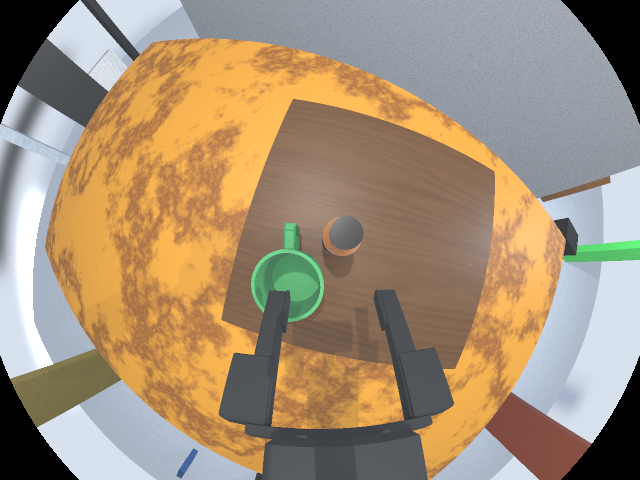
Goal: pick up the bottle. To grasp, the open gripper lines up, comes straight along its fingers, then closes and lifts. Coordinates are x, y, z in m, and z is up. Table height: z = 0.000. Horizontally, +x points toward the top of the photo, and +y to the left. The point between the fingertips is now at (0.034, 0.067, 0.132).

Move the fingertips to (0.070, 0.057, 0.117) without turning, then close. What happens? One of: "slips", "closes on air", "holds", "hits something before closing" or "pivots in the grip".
closes on air

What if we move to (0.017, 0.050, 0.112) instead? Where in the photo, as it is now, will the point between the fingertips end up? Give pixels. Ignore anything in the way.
(351, 309)

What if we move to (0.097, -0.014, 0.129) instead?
(428, 213)

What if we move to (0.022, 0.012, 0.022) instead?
(370, 287)

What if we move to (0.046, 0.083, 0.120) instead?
(312, 277)

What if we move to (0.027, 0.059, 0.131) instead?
(343, 302)

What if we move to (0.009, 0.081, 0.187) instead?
(312, 360)

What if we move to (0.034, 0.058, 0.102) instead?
(341, 288)

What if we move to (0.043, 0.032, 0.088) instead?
(367, 276)
